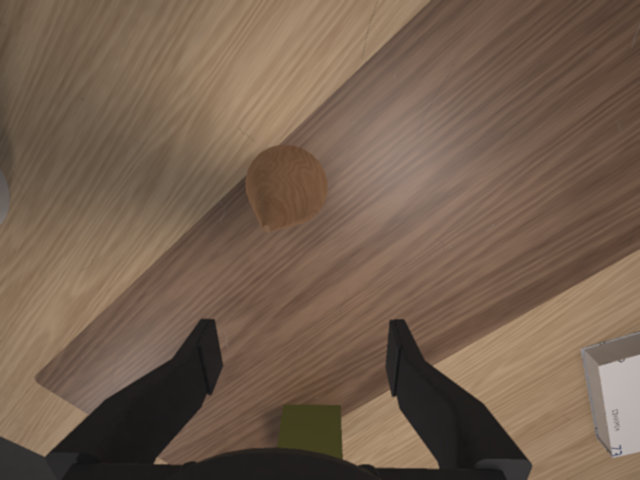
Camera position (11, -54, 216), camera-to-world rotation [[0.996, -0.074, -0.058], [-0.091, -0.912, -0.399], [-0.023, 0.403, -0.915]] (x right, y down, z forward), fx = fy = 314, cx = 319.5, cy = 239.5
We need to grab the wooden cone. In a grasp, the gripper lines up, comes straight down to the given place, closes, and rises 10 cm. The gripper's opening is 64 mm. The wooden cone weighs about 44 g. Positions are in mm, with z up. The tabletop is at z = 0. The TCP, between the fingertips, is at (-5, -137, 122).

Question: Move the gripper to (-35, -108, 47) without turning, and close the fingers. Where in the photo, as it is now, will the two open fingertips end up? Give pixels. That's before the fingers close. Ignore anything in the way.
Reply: (199, 213) and (311, 212)

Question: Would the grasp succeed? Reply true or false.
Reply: true
